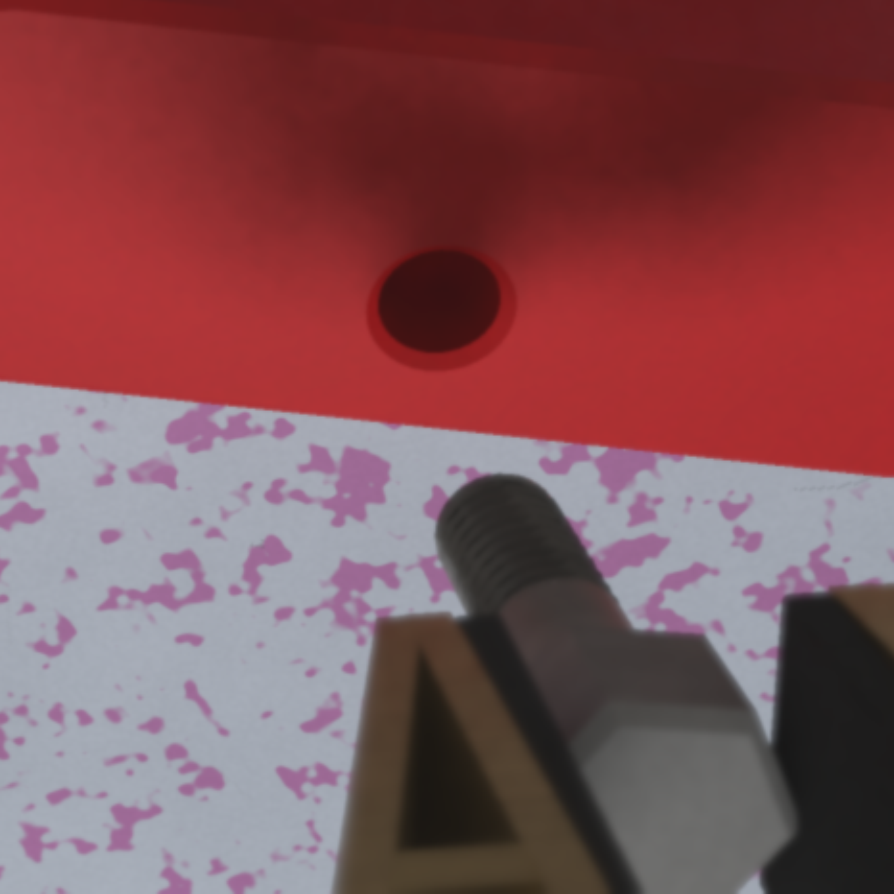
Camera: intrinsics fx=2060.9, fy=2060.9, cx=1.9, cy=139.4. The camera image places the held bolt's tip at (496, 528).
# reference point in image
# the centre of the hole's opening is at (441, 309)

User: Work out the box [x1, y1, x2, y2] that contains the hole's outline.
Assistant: [379, 256, 503, 360]
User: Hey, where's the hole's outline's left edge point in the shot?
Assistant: (381, 324)
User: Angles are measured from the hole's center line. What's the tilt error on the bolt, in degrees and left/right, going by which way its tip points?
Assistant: 7° left
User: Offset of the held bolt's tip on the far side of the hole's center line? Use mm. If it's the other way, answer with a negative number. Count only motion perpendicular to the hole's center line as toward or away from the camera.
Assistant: 1.1
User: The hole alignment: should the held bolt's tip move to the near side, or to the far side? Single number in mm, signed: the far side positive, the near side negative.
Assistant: -1.1
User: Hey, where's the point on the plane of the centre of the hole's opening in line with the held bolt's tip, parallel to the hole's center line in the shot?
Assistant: (439, 323)
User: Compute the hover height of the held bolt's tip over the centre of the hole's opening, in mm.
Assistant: 22.9 mm
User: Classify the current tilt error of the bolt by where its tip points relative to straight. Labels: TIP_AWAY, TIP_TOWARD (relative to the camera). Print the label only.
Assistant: TIP_AWAY
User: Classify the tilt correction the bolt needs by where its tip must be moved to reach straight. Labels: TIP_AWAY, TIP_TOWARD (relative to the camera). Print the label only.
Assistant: TIP_TOWARD
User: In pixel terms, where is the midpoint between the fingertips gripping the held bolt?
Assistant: (631, 749)
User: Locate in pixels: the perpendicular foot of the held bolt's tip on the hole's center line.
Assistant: (498, 512)
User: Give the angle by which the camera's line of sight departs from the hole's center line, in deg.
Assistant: 34°
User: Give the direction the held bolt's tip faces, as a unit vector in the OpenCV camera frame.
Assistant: [-0.04, -0.31, 0.95]
